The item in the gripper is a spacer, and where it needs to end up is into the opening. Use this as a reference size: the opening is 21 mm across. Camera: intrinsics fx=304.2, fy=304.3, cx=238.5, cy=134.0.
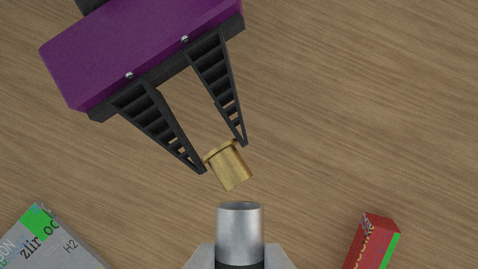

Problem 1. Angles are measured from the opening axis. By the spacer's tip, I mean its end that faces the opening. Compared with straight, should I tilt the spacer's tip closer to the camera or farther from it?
Farther from the camera.

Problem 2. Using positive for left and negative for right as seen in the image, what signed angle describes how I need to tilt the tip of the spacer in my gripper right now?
32.7°

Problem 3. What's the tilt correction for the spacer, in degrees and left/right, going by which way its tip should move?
32.7° left

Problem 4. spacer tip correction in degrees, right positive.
-32.7
